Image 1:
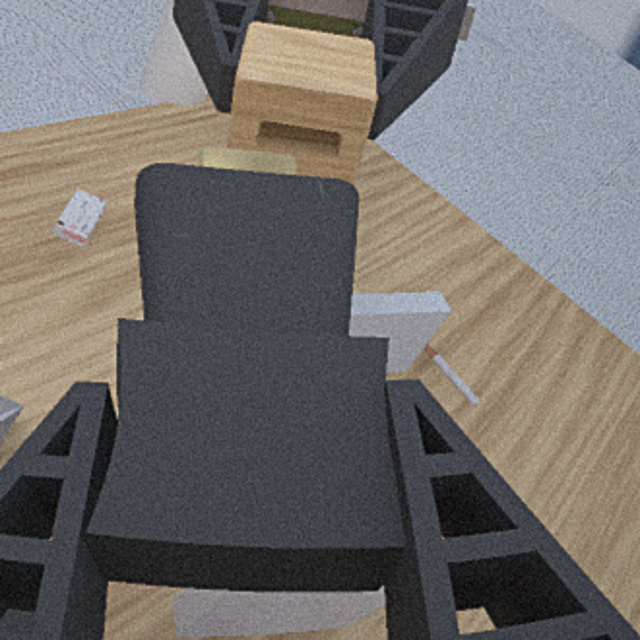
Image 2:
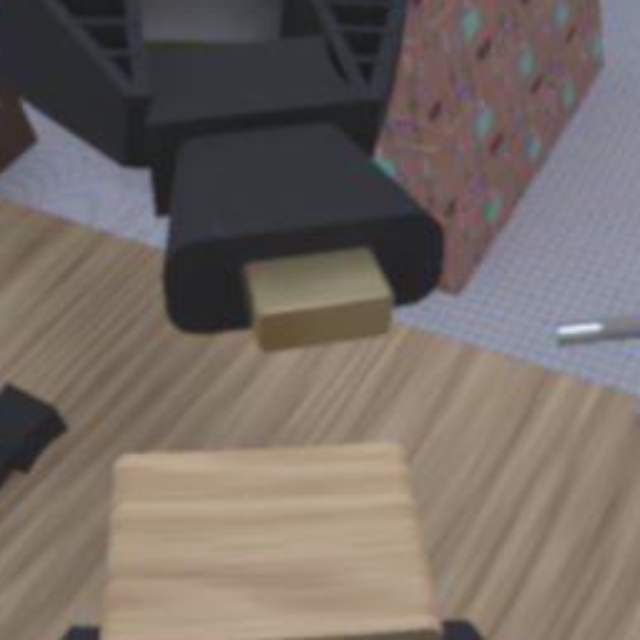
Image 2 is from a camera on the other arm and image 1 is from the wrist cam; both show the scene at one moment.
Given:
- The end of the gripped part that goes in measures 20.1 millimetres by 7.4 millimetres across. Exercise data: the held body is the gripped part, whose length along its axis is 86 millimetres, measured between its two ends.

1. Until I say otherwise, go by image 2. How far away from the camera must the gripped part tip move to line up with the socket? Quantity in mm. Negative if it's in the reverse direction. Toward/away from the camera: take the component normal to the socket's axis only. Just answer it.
+10.5
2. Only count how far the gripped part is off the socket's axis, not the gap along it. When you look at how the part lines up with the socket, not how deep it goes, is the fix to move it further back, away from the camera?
Yes
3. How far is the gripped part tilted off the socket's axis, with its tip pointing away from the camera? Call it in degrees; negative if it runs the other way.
-1
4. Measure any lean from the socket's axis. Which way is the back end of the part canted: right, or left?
It's canted left.
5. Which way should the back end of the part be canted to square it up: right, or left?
It should be canted right.
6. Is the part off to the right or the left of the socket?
It's off to the right.
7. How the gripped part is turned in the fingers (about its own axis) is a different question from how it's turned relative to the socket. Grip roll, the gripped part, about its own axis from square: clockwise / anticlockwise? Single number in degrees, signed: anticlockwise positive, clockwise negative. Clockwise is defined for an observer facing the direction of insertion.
-8
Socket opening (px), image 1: (299, 139)
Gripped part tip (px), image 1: (246, 163)
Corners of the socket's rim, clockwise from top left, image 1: (259, 119), (343, 133), (337, 159), (255, 146)
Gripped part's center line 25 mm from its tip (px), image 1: (246, 250)
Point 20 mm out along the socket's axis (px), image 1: (293, 191)
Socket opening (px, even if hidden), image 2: (256, 529)
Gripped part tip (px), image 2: (326, 325)
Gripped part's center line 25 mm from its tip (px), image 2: (290, 233)
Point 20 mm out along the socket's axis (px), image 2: (250, 421)
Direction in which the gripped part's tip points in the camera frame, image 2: [0.15, 0.51, -0.84]
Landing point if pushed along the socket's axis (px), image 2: (349, 465)
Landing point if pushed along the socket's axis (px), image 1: (259, 94)
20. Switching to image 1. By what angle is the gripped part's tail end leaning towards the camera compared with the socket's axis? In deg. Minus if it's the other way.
-1
